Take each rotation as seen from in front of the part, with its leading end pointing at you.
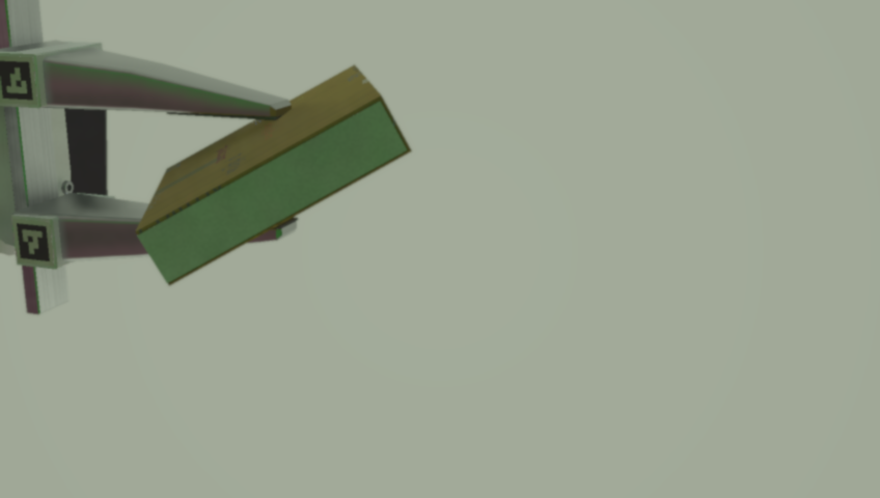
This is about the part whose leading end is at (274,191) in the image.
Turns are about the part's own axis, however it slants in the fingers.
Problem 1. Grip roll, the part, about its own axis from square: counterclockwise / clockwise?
Counterclockwise

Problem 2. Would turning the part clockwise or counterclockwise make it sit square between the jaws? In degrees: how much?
27° clockwise
